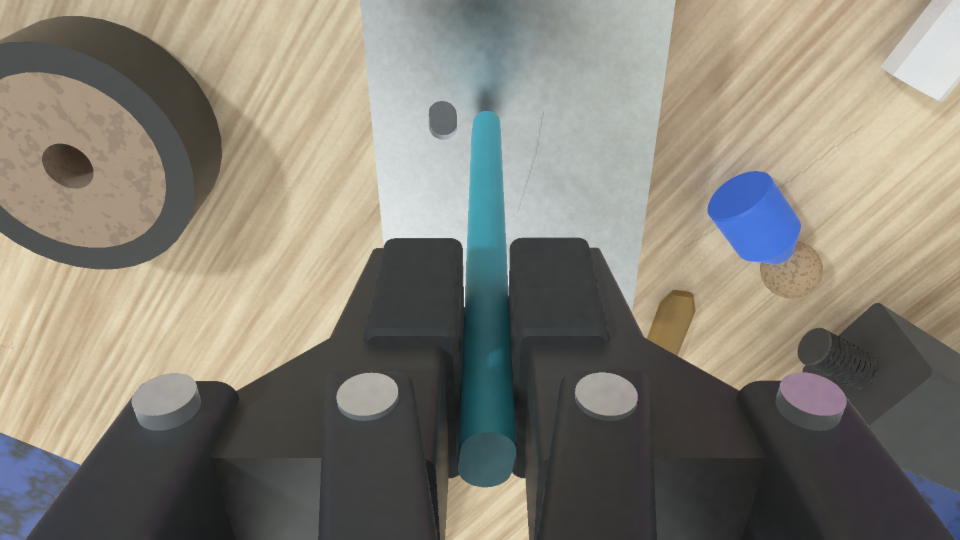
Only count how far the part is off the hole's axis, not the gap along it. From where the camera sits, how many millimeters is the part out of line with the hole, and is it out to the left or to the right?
7.7 mm, to the right
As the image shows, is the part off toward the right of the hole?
Yes
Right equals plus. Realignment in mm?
-7.7 mm
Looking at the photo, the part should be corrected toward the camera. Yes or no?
No
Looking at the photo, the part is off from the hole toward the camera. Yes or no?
Yes
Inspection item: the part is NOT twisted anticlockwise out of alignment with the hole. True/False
True
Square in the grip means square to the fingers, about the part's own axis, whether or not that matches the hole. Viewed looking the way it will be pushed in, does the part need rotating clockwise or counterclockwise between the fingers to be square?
counterclockwise
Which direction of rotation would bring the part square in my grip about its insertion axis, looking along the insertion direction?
Counterclockwise
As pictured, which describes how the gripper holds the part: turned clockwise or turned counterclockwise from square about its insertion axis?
It's held turned clockwise from square.
